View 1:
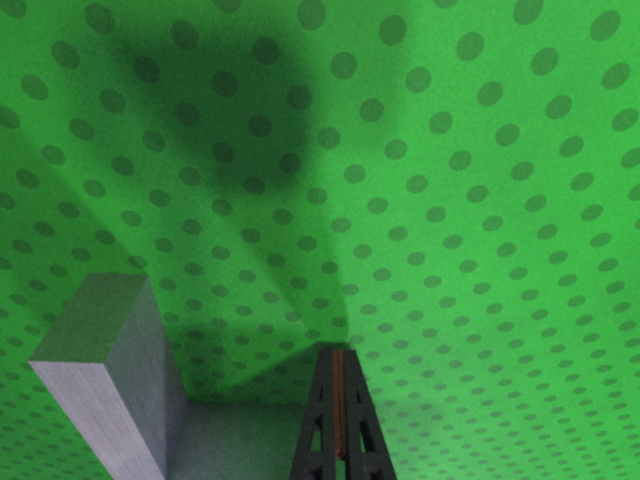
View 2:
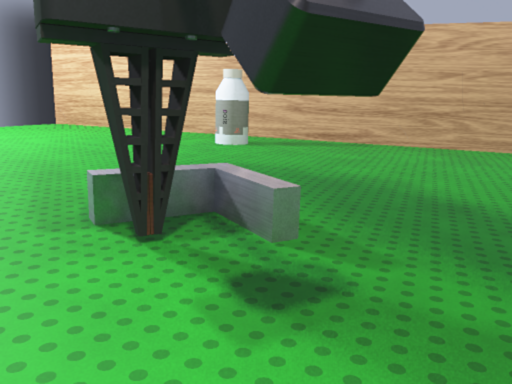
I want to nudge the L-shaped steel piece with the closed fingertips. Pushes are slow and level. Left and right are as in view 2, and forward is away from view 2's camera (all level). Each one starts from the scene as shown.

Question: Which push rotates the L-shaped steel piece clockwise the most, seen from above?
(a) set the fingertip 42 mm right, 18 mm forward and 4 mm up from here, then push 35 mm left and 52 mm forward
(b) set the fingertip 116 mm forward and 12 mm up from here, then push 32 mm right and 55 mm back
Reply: (b)

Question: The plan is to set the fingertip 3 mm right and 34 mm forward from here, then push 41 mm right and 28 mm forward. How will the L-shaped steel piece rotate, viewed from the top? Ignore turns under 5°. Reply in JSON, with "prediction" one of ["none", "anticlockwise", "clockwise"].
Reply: {"prediction": "none"}

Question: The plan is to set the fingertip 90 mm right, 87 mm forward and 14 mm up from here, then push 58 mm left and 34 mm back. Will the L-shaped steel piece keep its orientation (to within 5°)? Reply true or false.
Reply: true

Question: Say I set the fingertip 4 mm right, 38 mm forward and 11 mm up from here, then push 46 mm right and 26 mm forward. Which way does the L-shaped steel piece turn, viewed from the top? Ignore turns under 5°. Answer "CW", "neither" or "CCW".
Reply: neither

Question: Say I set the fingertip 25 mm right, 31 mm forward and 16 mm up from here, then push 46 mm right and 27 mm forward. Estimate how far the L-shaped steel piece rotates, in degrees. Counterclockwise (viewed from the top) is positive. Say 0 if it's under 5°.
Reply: 20

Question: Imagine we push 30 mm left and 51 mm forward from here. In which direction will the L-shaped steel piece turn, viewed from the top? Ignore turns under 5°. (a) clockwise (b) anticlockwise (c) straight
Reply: a

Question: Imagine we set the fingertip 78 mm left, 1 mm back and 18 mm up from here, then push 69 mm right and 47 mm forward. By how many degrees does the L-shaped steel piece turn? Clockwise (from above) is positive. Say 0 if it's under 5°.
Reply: 9

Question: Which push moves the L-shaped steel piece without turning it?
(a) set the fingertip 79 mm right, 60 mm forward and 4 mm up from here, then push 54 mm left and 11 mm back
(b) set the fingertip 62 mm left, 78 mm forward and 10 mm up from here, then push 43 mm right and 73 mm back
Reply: (a)

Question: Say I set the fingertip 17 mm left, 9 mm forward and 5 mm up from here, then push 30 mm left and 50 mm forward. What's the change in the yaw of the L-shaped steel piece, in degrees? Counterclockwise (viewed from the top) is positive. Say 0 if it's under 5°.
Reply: -31

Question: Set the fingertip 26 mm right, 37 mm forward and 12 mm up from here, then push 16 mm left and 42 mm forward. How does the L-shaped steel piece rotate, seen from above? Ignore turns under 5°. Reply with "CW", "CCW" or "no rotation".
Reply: no rotation

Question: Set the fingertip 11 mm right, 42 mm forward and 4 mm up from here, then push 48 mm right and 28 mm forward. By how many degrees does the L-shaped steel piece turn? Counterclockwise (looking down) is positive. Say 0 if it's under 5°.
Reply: 0

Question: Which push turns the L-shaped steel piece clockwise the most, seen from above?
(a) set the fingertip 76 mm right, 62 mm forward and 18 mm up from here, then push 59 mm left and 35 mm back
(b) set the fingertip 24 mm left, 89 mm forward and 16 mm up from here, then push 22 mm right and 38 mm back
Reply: (a)
